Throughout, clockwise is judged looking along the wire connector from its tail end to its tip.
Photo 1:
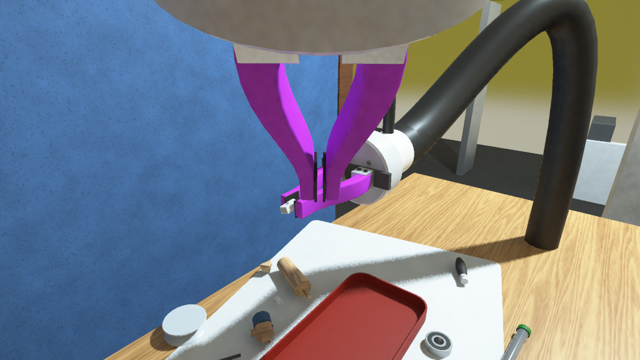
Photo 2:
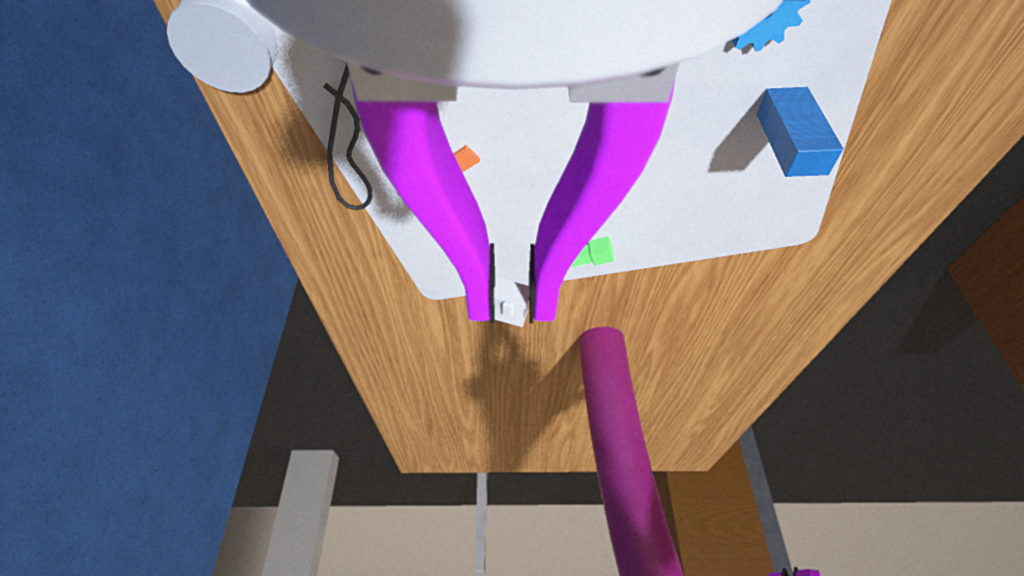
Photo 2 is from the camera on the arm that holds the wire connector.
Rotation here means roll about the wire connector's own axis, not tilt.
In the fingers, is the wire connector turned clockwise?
Yes

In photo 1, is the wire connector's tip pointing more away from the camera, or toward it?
Toward
